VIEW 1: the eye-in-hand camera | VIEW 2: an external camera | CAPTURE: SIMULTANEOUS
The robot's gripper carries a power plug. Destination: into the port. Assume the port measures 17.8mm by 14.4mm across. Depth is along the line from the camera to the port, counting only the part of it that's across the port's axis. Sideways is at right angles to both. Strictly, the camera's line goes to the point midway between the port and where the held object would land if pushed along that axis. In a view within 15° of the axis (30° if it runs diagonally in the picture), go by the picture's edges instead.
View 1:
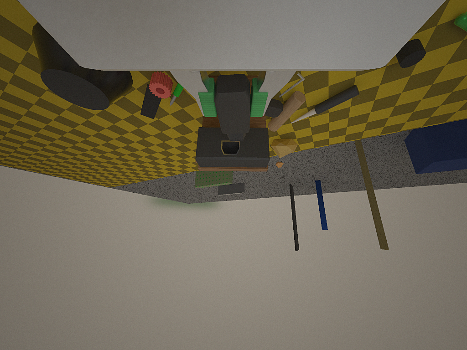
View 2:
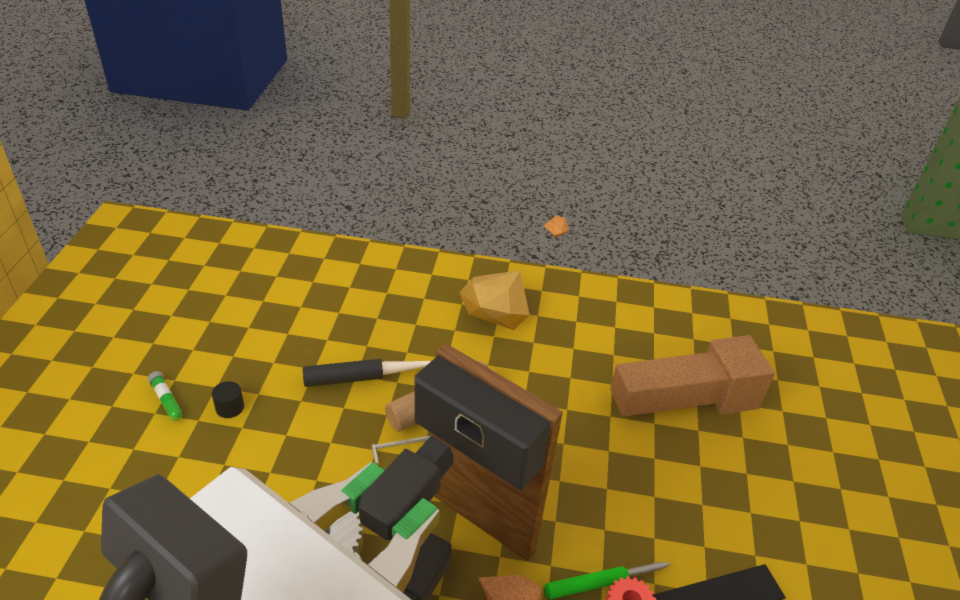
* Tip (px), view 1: [236, 134]
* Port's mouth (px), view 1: [230, 147]
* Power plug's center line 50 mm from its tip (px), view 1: [232, 92]
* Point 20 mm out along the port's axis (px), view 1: [229, 137]
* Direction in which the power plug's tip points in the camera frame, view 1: [0.07, 0.34, 0.94]
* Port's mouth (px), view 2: [469, 429]
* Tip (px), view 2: [440, 448]
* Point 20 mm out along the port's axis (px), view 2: [446, 452]
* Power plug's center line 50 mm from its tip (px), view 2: [382, 514]
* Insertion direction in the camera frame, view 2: [0.60, -0.51, 0.62]
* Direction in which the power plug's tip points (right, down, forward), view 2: [0.56, -0.55, 0.62]
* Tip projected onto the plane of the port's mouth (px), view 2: [459, 429]
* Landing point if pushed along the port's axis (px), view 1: [236, 143]
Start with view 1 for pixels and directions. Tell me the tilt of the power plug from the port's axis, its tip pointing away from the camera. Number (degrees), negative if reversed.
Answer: -1
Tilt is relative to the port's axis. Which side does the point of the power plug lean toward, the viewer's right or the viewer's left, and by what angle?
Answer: The viewer's right, 3°
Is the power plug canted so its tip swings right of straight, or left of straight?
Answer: Right
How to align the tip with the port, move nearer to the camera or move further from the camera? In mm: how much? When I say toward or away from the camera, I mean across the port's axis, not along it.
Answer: Nearer, 4.5 mm
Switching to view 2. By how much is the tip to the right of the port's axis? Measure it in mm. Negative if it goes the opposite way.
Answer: -3.9
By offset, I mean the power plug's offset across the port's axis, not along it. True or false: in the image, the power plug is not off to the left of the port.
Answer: False
